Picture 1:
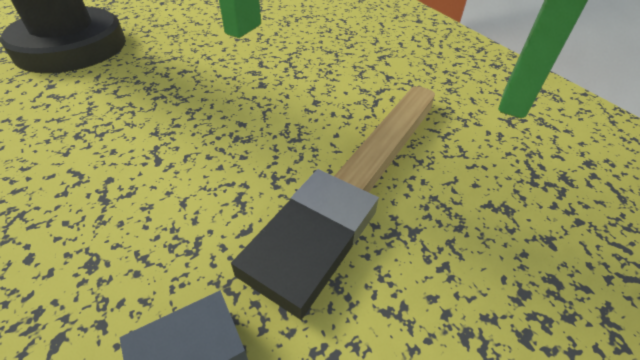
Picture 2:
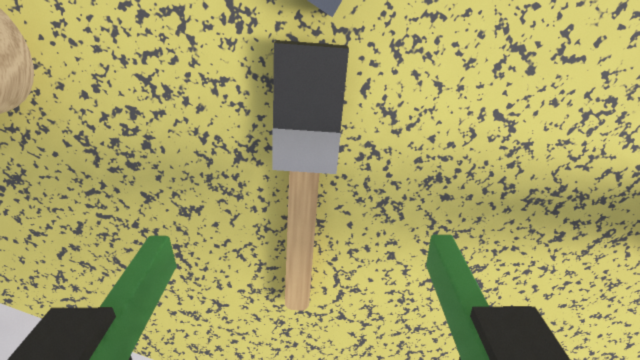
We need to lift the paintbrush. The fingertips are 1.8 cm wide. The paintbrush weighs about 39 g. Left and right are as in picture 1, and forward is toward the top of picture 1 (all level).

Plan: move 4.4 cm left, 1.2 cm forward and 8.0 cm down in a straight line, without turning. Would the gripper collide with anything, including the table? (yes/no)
yes
